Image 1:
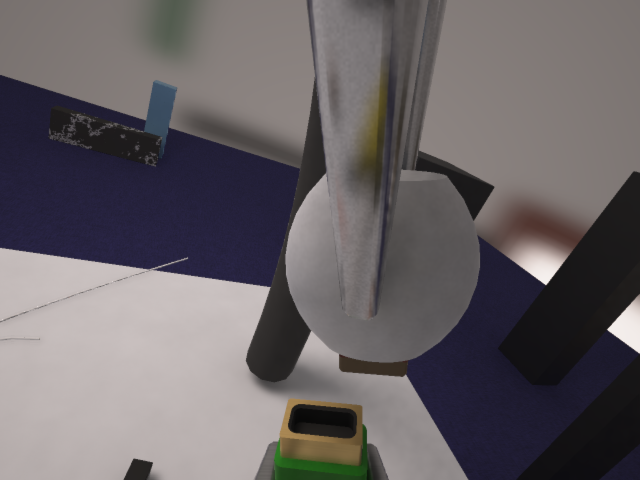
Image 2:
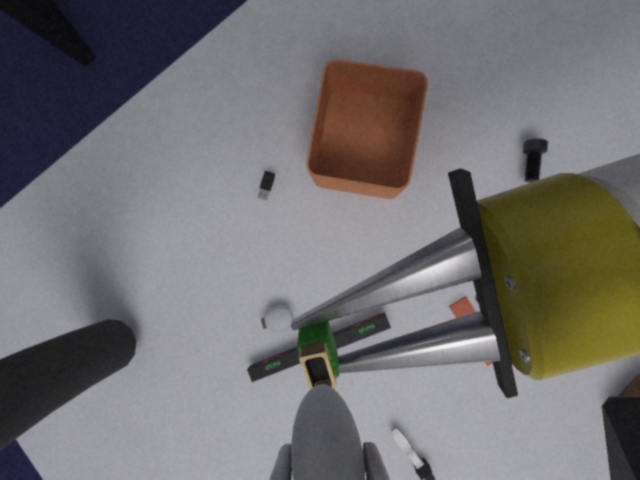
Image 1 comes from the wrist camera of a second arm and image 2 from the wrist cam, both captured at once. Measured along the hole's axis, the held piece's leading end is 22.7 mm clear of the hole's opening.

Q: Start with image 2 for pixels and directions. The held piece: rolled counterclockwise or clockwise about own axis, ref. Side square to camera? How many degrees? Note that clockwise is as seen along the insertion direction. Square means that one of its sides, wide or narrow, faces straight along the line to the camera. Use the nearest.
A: Counterclockwise, 13.1°

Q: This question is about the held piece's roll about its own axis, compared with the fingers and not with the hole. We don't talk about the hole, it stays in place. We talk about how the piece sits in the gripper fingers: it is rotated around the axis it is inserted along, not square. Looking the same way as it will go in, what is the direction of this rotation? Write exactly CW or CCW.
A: CCW

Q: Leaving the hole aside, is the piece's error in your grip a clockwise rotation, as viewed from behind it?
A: No

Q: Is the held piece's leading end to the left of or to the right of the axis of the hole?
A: Right

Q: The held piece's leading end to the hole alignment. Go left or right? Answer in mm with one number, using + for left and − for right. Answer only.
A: 3.2

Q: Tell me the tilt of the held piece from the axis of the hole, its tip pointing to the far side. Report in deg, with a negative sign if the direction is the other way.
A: -0.3

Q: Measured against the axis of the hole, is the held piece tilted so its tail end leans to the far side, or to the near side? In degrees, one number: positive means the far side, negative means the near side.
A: 0.3

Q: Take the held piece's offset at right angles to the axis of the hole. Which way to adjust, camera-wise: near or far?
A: Far.

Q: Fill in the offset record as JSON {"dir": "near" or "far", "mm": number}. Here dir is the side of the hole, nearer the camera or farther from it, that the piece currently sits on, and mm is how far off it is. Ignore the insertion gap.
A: {"dir": "near", "mm": 11.3}

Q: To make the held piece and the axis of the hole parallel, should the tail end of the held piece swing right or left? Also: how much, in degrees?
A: Right, 0.2°
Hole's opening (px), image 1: x=322, y=420
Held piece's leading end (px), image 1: x=372, y=365
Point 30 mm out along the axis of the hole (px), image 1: x=324, y=314
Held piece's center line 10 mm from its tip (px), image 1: x=375, y=322
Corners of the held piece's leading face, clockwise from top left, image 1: x=341, y=354, x=402, y=359, x=405, y=377, x=340, y=371
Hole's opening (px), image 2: x=318, y=373
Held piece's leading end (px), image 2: x=327, y=394
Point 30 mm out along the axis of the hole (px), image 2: x=318, y=439
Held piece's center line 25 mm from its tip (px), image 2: x=328, y=467
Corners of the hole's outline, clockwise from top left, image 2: x=305, y=361, x=322, y=357, x=331, y=386, x=314, y=389
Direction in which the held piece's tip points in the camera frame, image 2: [-0.01, -0.33, 0.94]
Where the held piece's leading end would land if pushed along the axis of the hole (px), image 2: x=326, y=350
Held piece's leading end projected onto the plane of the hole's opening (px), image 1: x=365, y=447
